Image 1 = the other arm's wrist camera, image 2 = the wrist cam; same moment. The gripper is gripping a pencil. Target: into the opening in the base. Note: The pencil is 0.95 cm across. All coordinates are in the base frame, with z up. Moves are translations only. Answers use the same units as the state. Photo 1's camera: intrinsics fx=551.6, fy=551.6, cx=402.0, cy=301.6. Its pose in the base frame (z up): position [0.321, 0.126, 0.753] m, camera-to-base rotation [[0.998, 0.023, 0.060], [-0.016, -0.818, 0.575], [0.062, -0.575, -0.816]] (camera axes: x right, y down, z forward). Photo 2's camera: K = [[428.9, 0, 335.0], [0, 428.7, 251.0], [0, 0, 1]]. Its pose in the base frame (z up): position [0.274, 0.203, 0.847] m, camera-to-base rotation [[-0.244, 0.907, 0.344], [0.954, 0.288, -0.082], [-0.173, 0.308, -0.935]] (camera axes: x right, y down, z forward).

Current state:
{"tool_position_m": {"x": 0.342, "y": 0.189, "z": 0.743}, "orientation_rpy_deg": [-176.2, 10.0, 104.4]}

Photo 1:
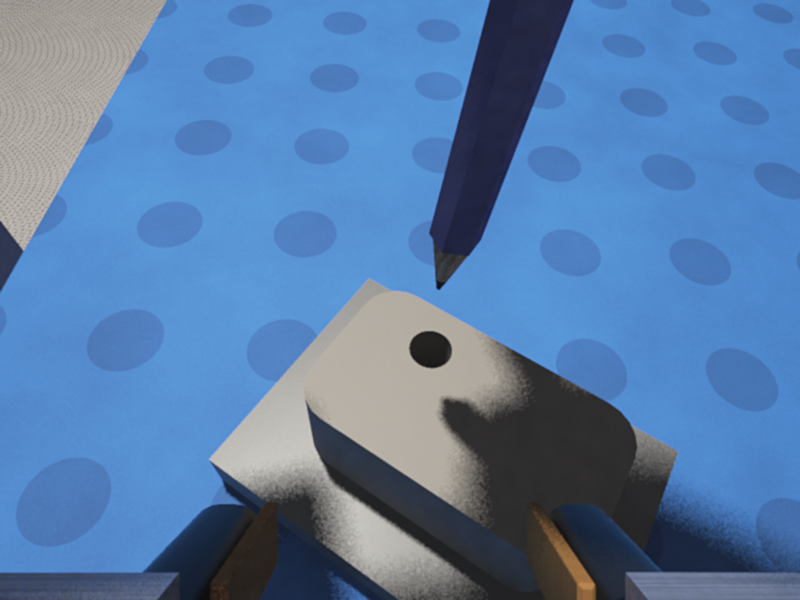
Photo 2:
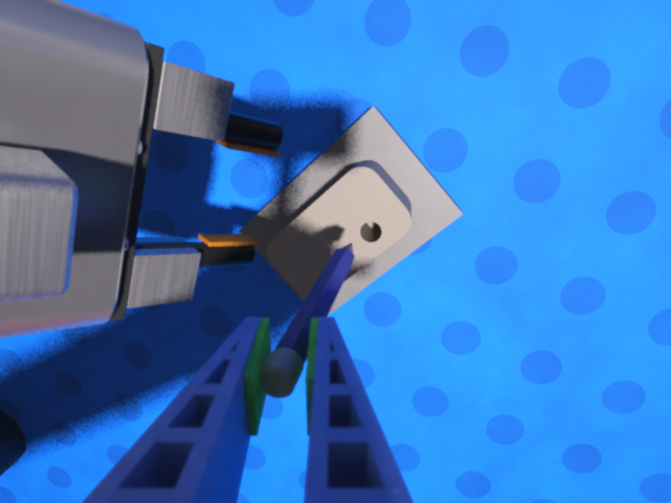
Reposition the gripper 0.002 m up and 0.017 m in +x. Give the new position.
{"x": 0.359, "y": 0.189, "z": 0.745}

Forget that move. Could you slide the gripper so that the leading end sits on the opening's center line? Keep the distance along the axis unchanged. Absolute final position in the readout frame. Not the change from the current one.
{"x": 0.344, "y": 0.195, "z": 0.743}

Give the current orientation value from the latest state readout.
[-176.2, 10.0, 104.4]
